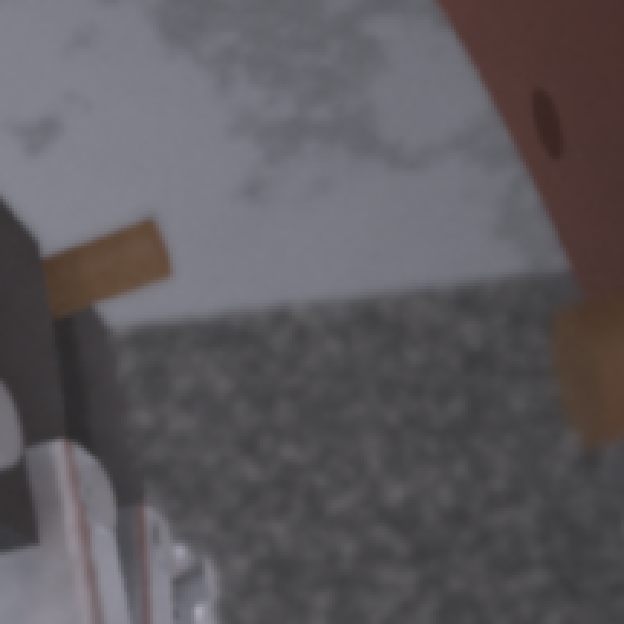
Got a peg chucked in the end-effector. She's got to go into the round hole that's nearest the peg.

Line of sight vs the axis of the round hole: 69°
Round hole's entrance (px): (547,123)
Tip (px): (162,247)
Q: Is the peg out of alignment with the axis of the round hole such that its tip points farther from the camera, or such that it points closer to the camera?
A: Closer
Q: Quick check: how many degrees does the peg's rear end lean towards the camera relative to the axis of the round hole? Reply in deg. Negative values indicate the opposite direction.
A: -5
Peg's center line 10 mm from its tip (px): (49,287)
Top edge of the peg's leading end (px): (151,217)
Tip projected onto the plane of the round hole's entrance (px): (550,132)
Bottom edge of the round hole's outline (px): (557,160)
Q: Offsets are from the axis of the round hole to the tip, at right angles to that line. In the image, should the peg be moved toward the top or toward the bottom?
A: Top
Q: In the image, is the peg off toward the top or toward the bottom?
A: Bottom
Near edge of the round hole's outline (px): (559,120)
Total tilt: 6°
